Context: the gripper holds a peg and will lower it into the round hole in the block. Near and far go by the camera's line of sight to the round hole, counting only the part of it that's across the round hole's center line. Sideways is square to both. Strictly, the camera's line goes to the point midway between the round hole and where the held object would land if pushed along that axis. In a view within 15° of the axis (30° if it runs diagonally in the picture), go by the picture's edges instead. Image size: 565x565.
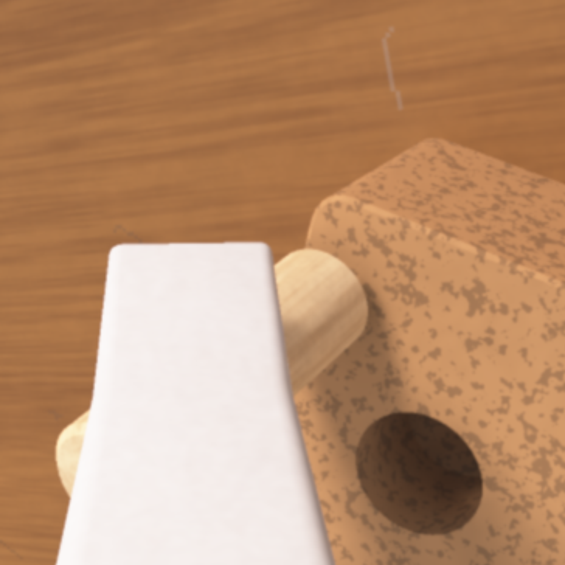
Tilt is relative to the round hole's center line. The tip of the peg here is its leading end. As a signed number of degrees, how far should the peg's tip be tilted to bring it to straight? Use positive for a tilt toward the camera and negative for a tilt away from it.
-9°
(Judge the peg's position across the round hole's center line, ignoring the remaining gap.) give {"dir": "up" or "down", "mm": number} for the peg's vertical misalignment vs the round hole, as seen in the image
{"dir": "up", "mm": 18.2}
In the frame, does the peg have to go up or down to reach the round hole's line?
It has to go down in the frame.
